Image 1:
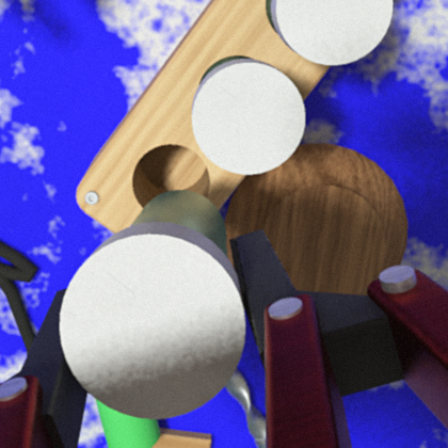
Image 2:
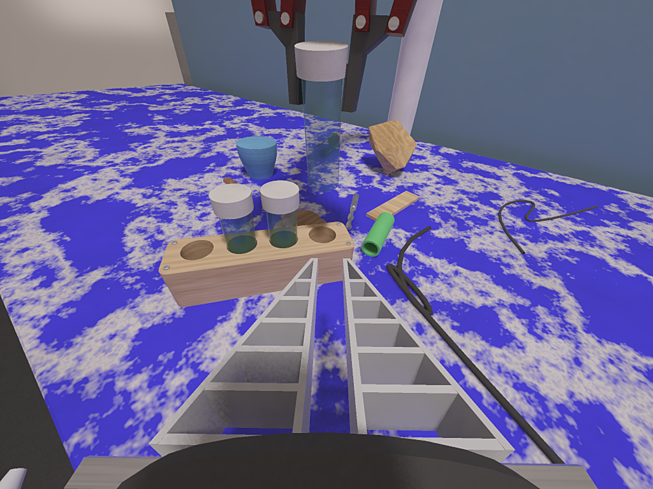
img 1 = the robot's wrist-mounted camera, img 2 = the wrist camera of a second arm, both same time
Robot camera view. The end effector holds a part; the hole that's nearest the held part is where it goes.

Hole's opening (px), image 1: (170, 182)
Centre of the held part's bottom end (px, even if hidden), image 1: (180, 234)
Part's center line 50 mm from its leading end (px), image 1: (166, 279)
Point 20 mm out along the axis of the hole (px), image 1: (169, 199)
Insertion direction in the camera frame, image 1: [0.02, -0.17, 0.99]
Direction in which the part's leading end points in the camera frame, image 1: [0.06, -0.03, 1.00]
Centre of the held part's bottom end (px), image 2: (323, 184)
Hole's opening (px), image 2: (322, 234)
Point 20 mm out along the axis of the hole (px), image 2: (323, 214)
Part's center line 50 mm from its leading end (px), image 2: (322, 112)
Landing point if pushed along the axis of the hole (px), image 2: (321, 231)
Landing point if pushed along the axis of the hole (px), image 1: (182, 190)
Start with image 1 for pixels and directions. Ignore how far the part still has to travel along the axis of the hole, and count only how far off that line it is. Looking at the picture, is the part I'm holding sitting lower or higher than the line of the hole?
lower
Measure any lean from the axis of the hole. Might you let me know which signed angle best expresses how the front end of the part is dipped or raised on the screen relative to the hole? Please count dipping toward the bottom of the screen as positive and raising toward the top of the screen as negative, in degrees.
+8°
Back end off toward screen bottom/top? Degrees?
Toward screen top, 8°
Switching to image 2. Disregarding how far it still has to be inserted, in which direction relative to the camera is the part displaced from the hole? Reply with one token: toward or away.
away
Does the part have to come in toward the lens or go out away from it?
in
